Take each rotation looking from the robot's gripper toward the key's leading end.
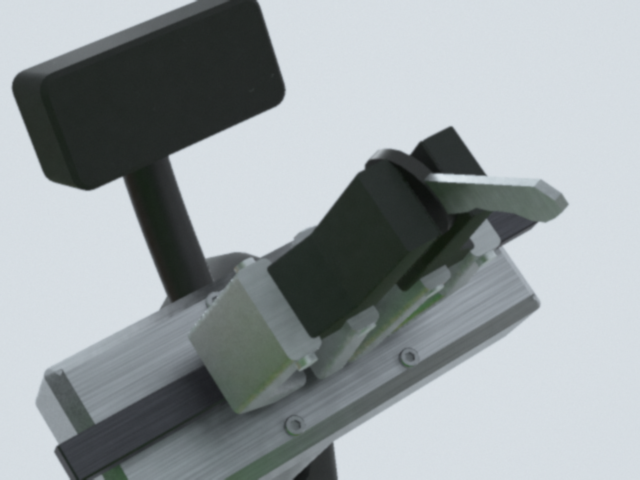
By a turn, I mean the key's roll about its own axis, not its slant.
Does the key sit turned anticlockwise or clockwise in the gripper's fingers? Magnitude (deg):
Clockwise, 18.4°
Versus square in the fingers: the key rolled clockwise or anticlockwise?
Clockwise
